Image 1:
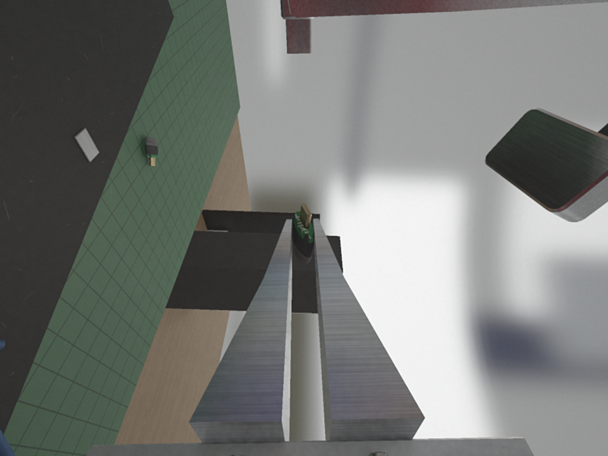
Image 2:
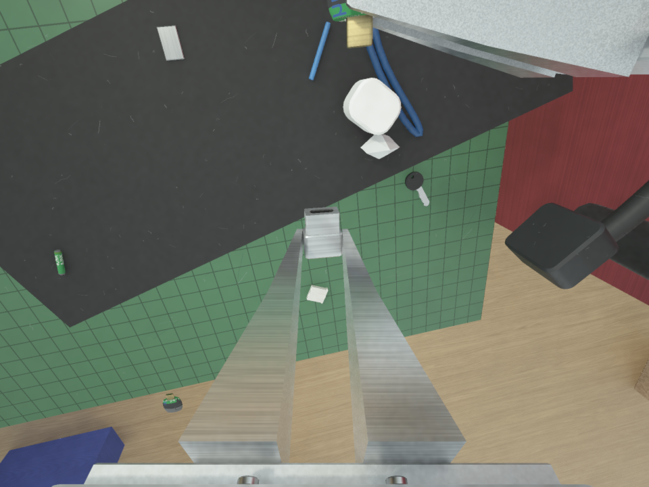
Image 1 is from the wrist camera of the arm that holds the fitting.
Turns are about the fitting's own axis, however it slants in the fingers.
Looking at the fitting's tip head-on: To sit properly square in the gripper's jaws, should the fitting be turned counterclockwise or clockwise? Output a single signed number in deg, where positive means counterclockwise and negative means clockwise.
-21
